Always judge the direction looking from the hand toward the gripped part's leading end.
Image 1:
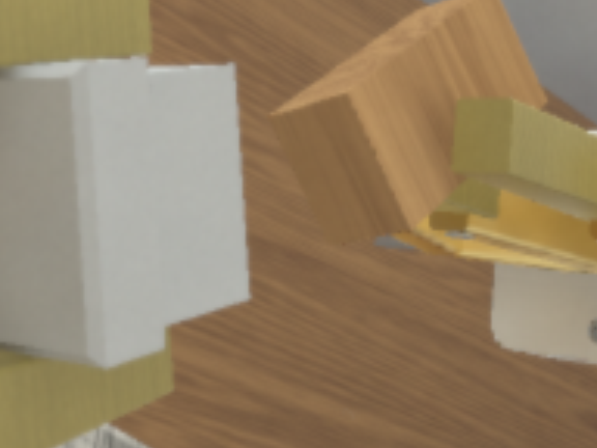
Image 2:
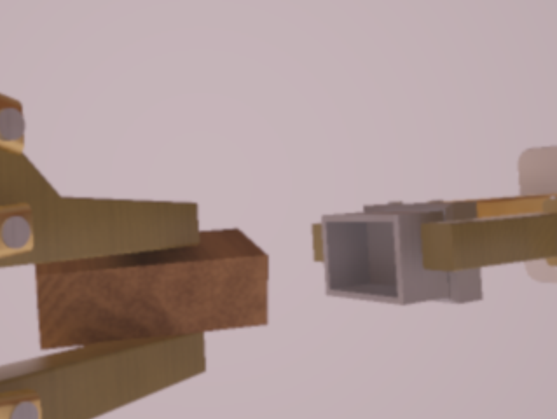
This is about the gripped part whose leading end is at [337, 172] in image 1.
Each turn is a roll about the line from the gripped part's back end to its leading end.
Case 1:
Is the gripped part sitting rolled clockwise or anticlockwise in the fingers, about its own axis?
clockwise
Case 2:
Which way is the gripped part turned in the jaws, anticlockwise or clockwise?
clockwise
